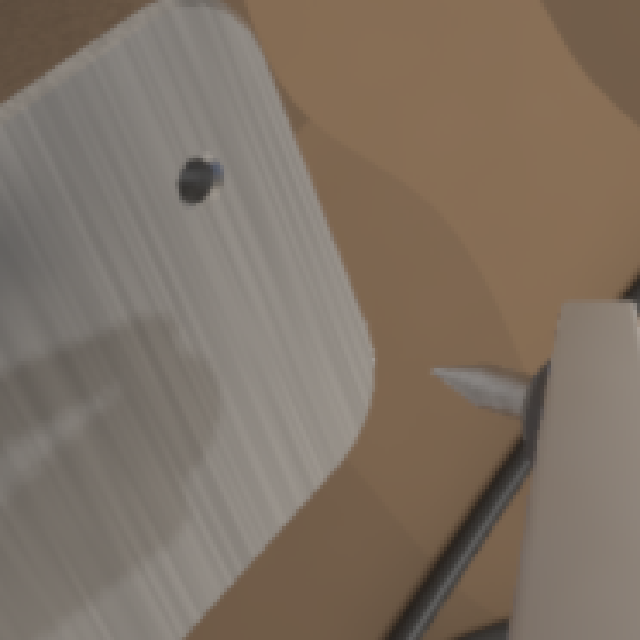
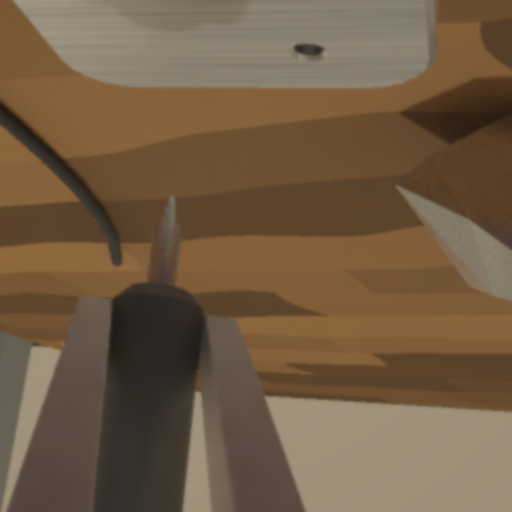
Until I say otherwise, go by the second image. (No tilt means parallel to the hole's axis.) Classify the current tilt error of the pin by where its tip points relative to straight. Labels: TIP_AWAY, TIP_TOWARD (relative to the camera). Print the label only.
TIP_AWAY
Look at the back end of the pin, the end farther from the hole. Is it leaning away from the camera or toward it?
Toward it
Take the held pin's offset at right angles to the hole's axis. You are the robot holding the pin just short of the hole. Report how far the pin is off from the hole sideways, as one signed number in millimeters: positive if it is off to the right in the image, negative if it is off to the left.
-16.9 mm
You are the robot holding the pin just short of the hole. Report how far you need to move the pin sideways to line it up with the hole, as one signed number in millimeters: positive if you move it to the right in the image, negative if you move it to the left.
+16.9 mm
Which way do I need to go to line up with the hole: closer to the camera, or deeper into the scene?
Closer to the camera.
